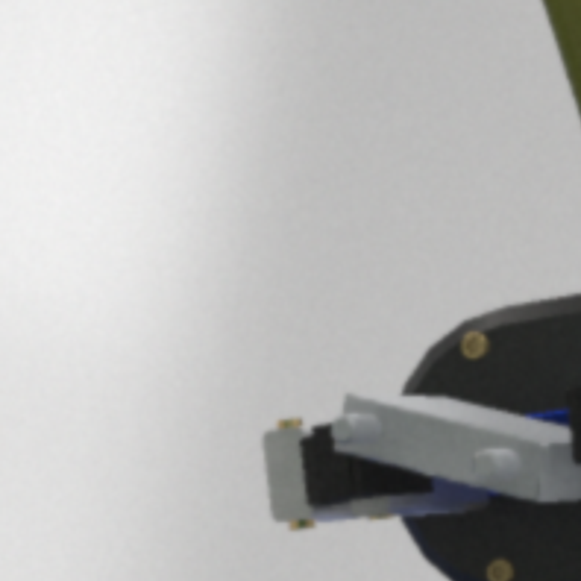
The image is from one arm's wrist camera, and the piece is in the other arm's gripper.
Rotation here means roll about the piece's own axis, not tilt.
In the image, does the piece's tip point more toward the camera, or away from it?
Toward

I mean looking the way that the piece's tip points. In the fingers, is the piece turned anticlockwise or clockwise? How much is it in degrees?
20 deg anticlockwise
